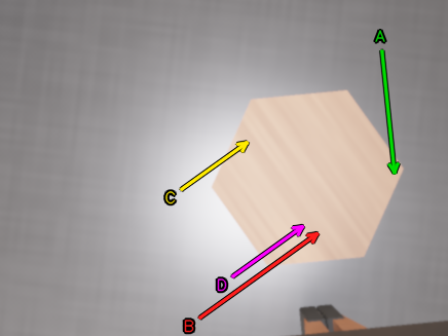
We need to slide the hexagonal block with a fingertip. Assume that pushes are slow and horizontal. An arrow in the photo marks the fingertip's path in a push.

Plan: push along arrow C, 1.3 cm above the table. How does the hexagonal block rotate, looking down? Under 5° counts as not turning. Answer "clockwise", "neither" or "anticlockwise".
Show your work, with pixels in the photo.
The push goes from (181, 189) to (246, 142).
In the photo, it goes mostly right.
The center of mass is at (305, 178).
The push's line passes above the center of mass.
Pushing right, above the center of mass, turns it clockwise.
Answer: clockwise
